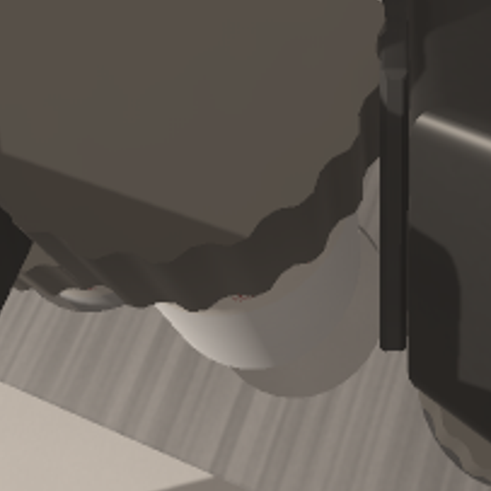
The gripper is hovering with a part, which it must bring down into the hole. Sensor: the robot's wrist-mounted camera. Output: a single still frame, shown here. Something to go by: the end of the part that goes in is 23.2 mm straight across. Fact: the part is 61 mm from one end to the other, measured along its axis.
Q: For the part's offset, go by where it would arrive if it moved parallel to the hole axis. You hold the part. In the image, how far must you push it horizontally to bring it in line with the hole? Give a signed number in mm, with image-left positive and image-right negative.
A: -2 mm

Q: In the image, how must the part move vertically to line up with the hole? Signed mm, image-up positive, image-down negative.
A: +2 mm
